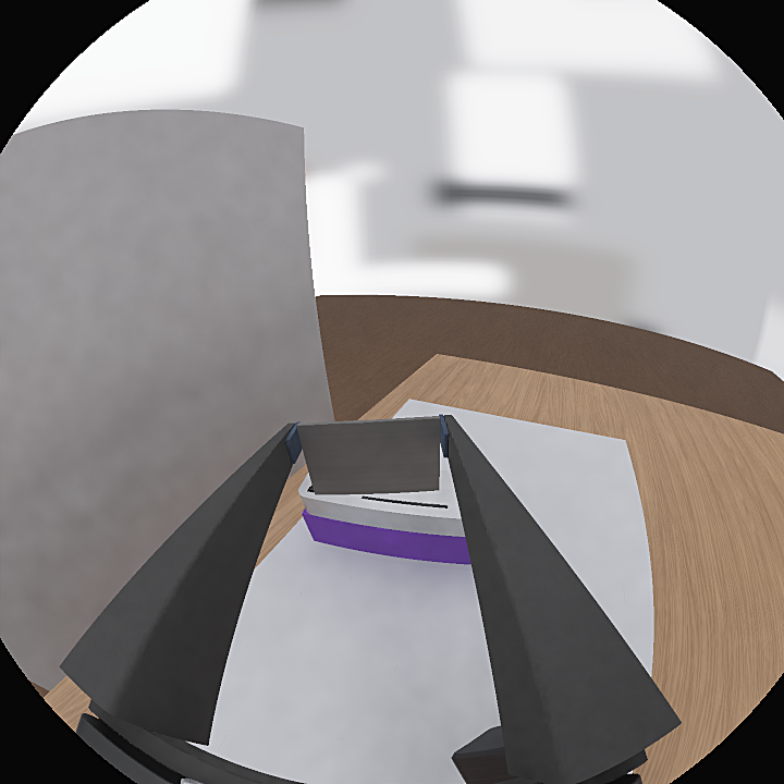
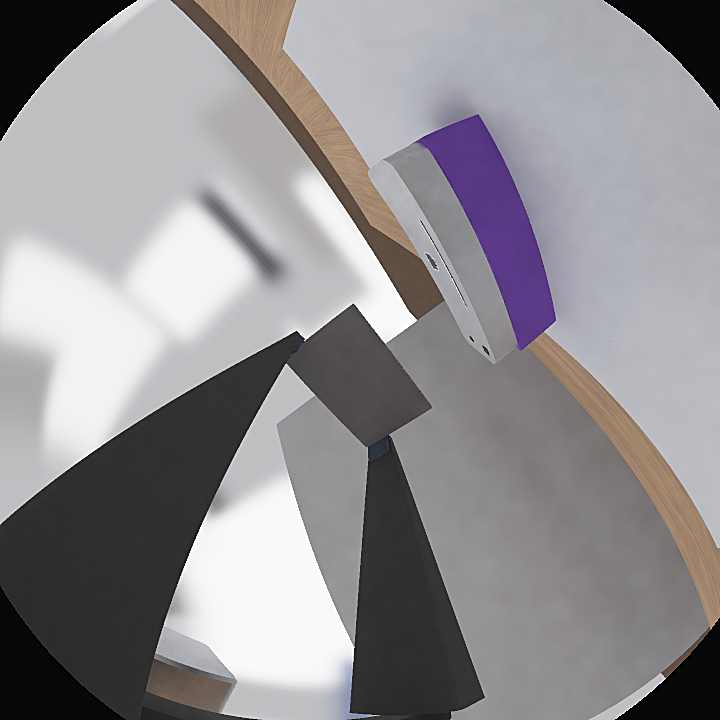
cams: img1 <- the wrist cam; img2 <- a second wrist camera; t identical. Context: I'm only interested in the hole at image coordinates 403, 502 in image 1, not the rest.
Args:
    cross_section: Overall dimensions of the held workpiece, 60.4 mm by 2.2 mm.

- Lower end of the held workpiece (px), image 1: (375, 492)
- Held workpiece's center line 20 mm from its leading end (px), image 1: (371, 459)
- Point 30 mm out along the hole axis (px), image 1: (401, 471)
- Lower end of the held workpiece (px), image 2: (396, 359)
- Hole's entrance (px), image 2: (446, 266)
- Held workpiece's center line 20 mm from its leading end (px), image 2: (359, 384)
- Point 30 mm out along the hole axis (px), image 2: (404, 296)
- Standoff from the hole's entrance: 53.0 mm
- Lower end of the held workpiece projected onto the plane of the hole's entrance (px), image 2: (491, 290)
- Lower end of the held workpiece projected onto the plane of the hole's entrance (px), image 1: (385, 549)
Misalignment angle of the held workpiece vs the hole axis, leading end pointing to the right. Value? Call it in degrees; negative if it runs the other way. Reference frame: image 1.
0
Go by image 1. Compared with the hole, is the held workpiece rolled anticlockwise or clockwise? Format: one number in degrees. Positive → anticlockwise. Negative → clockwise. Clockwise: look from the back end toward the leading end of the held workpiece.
12
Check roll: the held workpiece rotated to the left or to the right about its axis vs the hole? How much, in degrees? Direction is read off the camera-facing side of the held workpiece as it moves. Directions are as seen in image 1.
Right, 12°
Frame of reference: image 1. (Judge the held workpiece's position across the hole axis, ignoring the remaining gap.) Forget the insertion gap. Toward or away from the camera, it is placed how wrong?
Too much toward the camera
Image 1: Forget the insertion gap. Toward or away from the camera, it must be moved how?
Away from the camera
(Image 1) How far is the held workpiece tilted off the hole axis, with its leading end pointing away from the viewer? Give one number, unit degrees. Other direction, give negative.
-6
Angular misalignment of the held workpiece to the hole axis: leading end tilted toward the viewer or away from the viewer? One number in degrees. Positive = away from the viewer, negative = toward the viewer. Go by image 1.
-6
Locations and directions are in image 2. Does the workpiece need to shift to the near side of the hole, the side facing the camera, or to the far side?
far
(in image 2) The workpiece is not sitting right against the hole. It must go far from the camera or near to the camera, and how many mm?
Far from the camera, by 33.6 mm.
